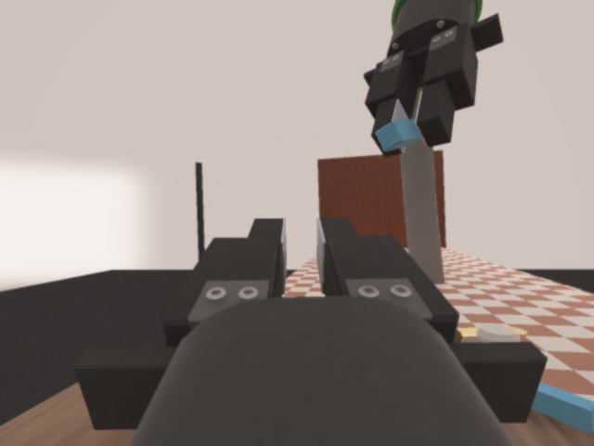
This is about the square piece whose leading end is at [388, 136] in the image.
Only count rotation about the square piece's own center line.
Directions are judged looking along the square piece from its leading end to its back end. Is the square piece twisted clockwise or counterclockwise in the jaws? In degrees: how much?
Counterclockwise, 15°
